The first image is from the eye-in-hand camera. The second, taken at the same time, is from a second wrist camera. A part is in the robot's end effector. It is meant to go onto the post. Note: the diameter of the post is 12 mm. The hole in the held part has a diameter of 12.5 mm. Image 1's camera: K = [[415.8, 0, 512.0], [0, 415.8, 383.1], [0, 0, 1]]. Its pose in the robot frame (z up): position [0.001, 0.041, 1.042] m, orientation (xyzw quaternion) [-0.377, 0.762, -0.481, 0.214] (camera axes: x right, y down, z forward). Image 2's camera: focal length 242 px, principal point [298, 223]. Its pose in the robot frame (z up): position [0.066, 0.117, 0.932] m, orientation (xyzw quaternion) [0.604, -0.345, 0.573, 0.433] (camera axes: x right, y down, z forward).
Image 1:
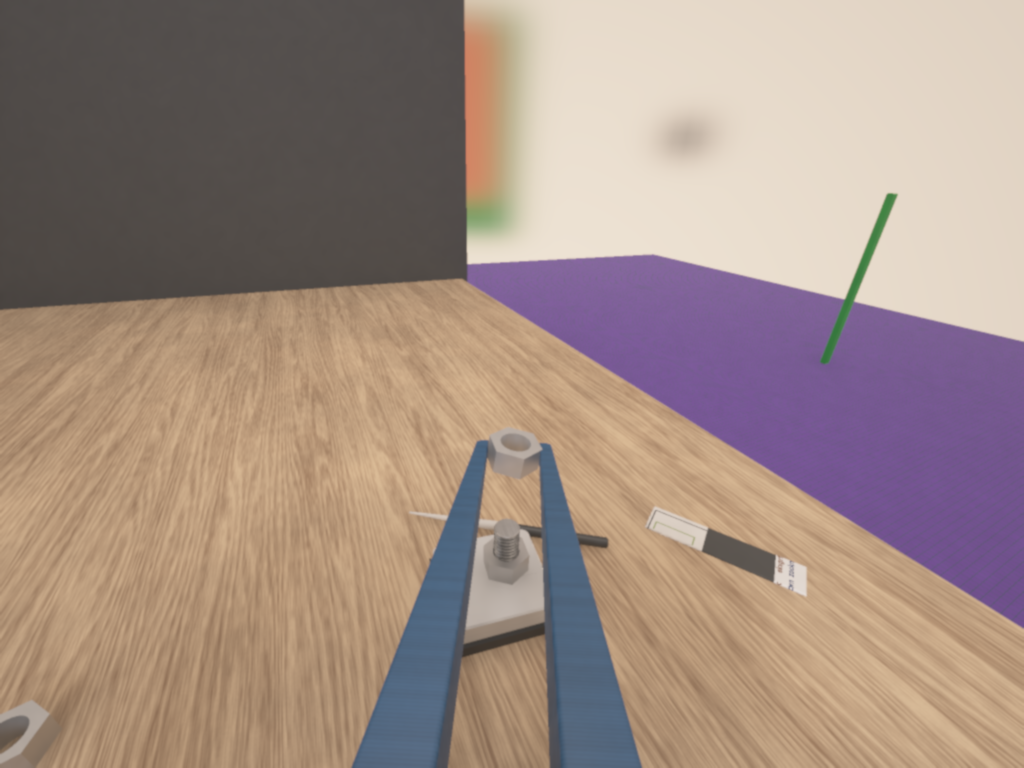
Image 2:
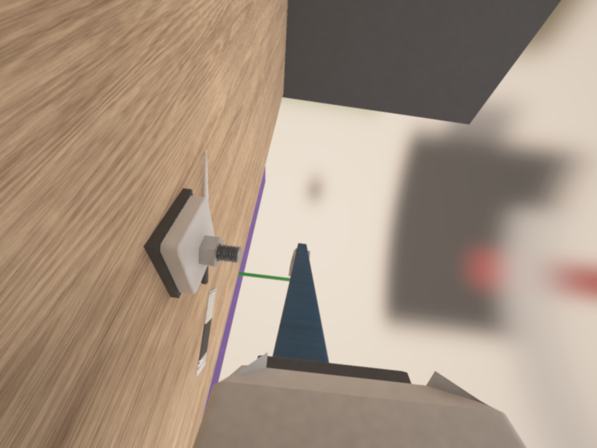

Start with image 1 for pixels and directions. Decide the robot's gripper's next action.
Swing the part's tail end 7° to the left, pivoting on its leading end. Shift the part 0.8 mm to the left. Then push it straight on.
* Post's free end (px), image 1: [507, 527]
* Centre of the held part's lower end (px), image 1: [511, 462]
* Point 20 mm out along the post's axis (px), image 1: [508, 493]
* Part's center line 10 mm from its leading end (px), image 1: [515, 442]
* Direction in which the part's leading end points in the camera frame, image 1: [-0.16, 0.88, 0.44]
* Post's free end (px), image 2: [240, 254]
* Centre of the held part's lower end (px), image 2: [292, 262]
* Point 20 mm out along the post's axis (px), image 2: [268, 258]
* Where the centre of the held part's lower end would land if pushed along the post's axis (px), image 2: [240, 255]
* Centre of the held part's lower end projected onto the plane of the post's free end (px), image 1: [508, 527]
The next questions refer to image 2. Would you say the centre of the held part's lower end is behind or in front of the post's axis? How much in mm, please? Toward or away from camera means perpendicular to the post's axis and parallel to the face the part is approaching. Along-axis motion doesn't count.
0.6 mm behind
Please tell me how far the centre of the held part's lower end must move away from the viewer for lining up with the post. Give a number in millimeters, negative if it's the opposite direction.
-0.6
